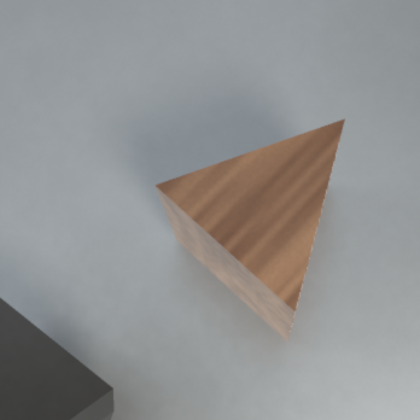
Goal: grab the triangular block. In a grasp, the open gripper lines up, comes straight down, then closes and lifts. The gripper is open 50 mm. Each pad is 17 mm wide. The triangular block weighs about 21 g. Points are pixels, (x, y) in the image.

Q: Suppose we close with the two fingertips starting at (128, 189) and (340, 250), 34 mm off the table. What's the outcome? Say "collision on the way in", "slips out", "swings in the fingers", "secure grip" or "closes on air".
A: secure grip
